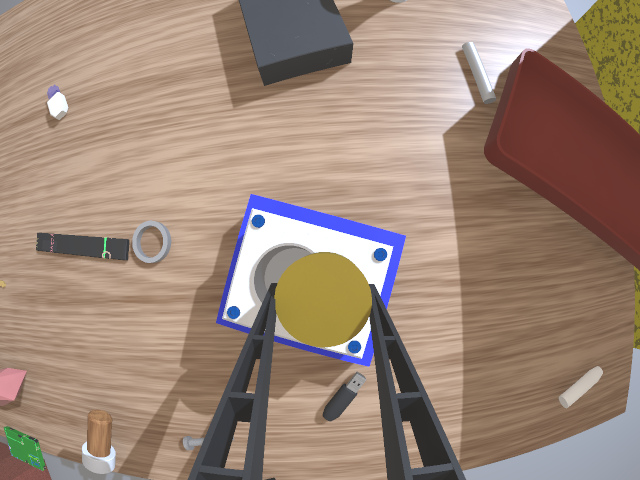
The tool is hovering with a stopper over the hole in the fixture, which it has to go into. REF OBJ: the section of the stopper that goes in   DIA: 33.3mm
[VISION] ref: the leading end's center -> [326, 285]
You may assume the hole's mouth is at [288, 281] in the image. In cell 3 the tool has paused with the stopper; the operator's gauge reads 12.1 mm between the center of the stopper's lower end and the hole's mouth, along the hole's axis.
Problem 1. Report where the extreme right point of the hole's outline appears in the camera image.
[324, 281]

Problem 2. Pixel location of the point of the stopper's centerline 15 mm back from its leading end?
[324, 293]

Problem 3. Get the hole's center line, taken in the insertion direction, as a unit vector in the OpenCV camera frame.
[0.02, 0.07, 1.00]

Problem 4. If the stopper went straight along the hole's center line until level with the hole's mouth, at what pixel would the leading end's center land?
[326, 284]

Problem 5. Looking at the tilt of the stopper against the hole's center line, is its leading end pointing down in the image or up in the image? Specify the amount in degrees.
8 degrees up

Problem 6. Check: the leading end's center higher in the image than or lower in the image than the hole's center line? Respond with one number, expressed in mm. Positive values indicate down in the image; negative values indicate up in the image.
+1.4

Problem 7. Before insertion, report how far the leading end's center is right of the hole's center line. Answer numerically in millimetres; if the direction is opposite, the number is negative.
+17.8

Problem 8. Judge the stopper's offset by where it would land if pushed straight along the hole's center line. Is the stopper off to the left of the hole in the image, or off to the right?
It's off to the right.

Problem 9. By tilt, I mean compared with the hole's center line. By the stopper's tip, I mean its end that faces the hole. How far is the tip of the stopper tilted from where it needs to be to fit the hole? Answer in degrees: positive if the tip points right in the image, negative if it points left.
+2°

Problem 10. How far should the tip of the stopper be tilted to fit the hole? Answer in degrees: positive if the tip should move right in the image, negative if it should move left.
-2°
